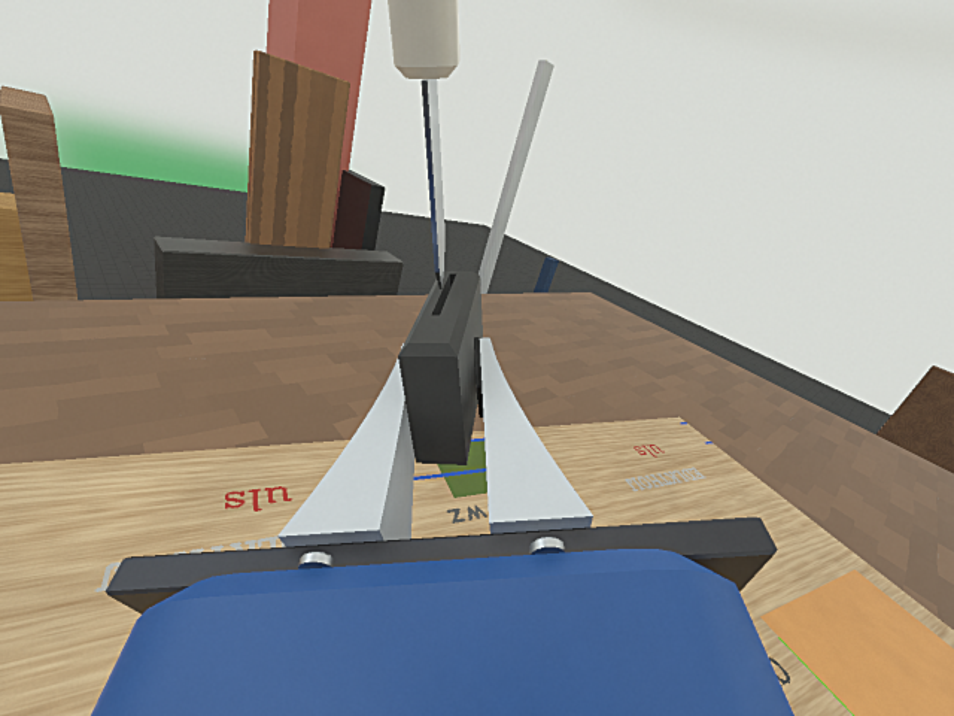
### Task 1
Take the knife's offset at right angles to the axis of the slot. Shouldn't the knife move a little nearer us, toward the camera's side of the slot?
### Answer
Yes
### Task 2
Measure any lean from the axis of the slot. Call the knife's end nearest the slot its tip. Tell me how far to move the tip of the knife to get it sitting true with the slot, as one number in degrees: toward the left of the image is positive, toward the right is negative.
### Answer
-2°
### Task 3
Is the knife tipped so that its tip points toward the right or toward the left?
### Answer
Its tip points toward the left.
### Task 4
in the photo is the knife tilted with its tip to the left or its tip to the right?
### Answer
left
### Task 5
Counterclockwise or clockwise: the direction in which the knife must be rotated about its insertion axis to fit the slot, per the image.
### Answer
clockwise
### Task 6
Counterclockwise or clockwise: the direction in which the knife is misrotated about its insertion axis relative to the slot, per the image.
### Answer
counterclockwise
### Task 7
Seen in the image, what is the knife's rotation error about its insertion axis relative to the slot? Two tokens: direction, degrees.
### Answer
anticlockwise 6
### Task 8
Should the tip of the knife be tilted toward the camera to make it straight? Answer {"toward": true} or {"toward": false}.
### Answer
{"toward": true}
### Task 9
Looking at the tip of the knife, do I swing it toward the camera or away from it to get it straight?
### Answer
Toward
